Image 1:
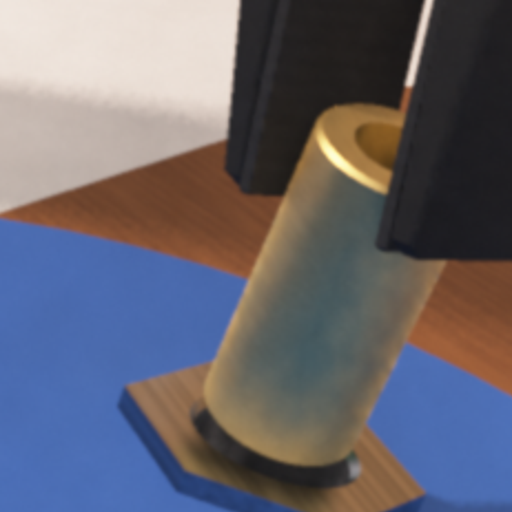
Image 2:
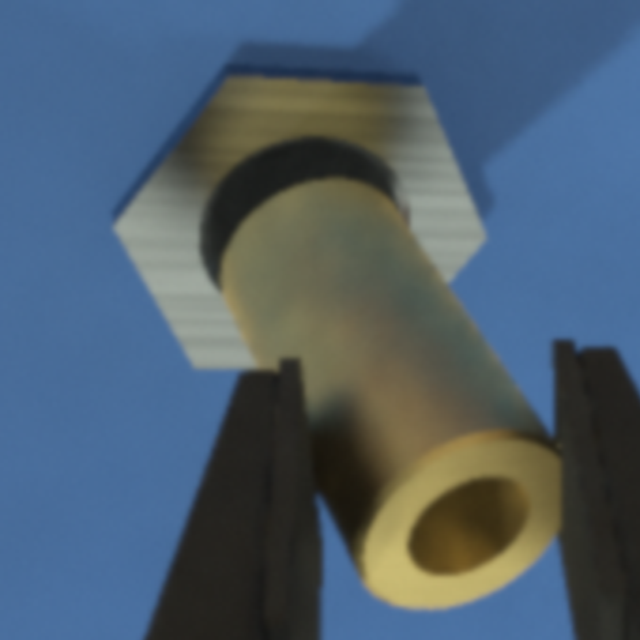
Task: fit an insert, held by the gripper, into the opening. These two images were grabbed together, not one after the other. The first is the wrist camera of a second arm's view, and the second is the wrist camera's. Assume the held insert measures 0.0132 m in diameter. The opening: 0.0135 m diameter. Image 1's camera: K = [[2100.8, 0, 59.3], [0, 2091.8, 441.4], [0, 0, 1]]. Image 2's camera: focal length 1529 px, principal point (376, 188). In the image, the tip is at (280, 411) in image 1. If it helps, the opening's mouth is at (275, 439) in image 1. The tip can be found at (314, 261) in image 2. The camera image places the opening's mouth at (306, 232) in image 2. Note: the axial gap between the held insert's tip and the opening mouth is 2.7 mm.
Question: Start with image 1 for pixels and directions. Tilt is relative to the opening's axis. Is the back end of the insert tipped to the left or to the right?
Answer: right
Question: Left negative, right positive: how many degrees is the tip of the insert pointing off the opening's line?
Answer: -2°
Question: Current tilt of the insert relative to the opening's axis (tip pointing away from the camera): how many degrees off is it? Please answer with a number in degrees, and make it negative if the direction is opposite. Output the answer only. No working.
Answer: 11
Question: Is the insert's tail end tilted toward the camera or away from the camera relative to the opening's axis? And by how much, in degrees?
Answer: Toward, 11°
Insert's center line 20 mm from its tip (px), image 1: (372, 212)
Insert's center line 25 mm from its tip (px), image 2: (464, 518)
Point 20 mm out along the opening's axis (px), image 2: (363, 402)
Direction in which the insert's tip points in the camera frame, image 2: [-0.36, -0.53, 0.77]
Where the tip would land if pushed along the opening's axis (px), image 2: (307, 241)
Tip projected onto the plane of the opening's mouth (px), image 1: (269, 440)
